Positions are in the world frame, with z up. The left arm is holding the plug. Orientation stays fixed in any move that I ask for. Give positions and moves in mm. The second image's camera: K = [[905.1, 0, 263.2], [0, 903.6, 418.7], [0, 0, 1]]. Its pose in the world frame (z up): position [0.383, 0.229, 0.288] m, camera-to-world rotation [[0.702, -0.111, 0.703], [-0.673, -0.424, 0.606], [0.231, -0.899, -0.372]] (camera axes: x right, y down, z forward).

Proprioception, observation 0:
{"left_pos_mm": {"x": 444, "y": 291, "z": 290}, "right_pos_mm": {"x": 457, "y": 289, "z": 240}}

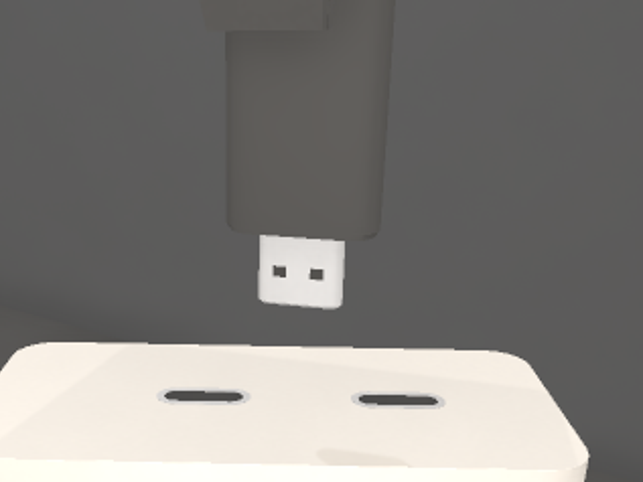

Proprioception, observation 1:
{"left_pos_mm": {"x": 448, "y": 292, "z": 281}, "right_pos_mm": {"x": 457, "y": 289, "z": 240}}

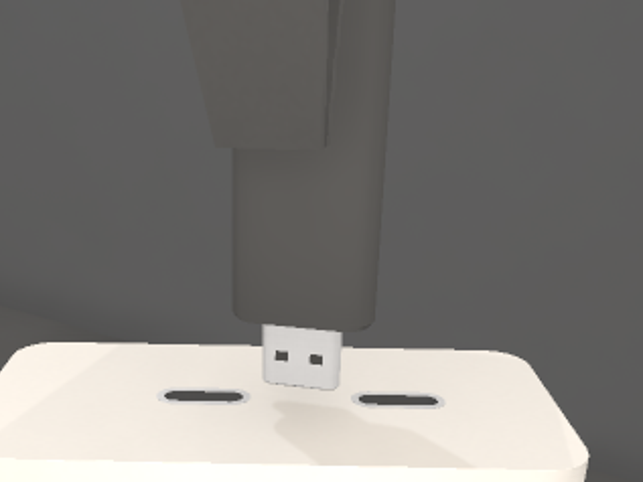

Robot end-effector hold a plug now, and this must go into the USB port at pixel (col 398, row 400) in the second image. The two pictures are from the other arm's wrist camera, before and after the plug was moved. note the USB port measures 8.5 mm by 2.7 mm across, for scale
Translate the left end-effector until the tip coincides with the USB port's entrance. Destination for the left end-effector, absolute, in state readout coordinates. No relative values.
{"x": 456, "y": 285, "z": 281}

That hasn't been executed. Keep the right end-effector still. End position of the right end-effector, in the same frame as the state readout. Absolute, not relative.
{"x": 457, "y": 289, "z": 240}
